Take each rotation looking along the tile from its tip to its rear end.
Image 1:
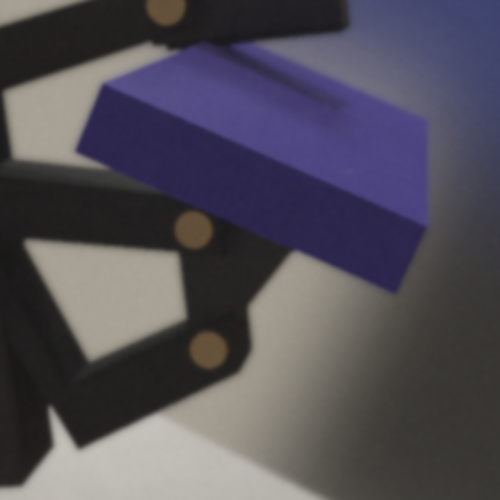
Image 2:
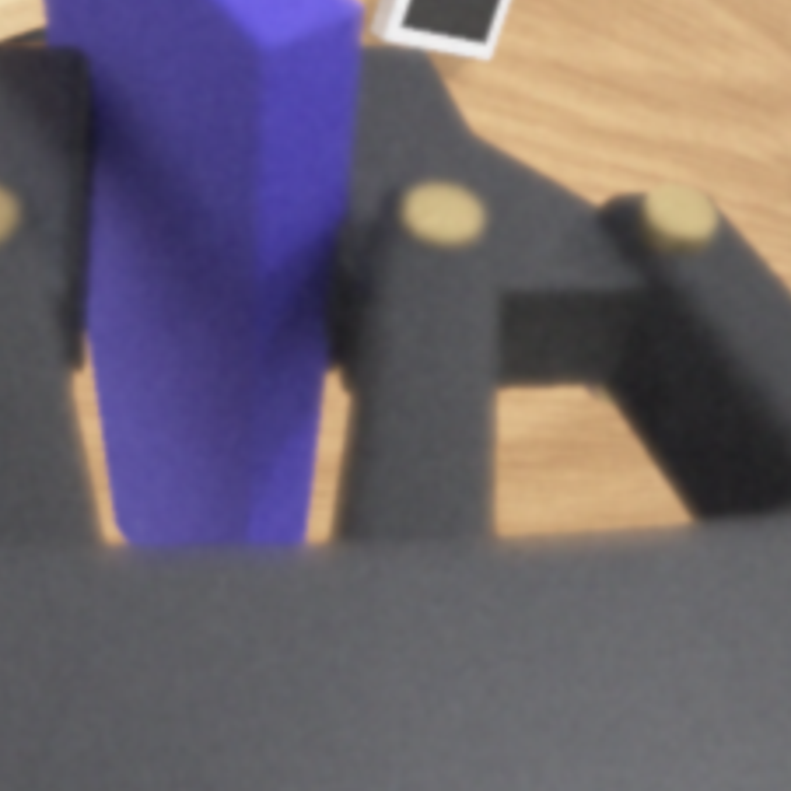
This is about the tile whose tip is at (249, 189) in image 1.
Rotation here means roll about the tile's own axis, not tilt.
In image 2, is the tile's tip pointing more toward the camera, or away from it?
Away

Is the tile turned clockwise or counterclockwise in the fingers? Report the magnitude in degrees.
29.7° clockwise

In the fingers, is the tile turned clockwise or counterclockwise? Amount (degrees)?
29.7° clockwise
